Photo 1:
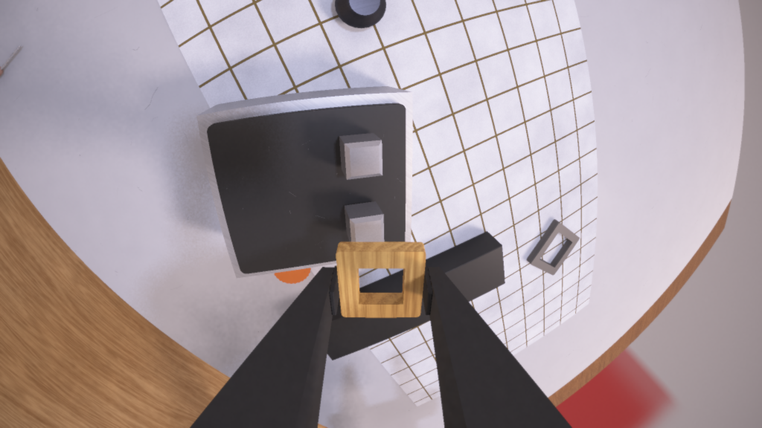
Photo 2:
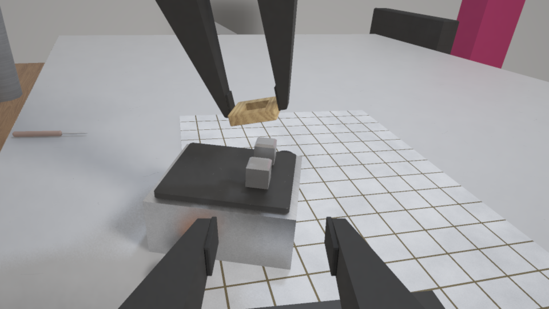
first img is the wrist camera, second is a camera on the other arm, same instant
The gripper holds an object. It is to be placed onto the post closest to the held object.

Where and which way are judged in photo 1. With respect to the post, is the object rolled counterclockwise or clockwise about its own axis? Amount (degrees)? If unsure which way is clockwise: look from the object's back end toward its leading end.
Clockwise, 2°

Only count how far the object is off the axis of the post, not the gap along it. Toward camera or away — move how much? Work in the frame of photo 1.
2 mm away from the camera.

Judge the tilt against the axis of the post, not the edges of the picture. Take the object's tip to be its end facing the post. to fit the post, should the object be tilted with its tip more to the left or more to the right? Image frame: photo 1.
left

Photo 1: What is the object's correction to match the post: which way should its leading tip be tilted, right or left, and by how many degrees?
Left, 14 degrees

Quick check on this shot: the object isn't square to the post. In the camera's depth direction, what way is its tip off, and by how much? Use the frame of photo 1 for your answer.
Away from the camera, 6°

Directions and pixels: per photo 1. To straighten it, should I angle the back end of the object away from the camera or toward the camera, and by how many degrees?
Away from the camera, 6 degrees

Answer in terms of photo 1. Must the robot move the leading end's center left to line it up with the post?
No
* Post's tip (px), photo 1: [368, 233]
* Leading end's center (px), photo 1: [380, 276]
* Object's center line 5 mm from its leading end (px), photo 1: [380, 283]
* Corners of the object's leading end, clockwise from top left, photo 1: [337, 241], [424, 241], [418, 305], [343, 305]
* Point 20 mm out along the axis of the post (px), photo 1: [378, 254]
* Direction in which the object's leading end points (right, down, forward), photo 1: [0.00, -0.44, 0.90]
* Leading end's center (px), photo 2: [257, 115]
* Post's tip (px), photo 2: [259, 161]
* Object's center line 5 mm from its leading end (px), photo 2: [255, 108]
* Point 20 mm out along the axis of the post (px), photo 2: [260, 138]
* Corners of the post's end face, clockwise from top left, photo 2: [252, 156], [269, 158], [267, 167], [249, 165]
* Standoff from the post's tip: 37 mm
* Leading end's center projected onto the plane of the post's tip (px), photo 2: [255, 160]
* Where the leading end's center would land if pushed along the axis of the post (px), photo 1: [362, 232]

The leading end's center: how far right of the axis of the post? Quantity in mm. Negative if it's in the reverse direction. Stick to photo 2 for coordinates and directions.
-3

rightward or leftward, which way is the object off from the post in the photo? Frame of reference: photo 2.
leftward
